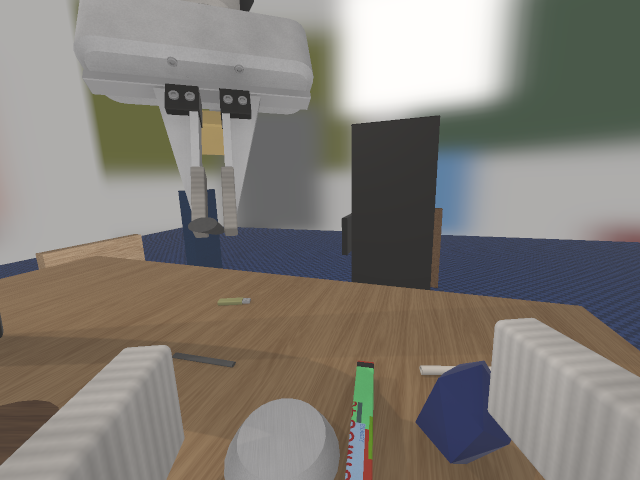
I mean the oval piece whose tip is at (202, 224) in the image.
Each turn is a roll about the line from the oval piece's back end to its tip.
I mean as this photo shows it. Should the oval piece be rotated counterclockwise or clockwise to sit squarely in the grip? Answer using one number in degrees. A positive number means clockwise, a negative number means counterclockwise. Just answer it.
+8
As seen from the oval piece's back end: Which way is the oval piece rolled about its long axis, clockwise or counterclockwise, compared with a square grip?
Clockwise
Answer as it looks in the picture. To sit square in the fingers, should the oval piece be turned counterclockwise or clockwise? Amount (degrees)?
Clockwise, 8°
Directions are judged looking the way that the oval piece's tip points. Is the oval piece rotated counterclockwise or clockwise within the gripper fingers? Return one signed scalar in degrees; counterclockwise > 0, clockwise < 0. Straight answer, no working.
-8
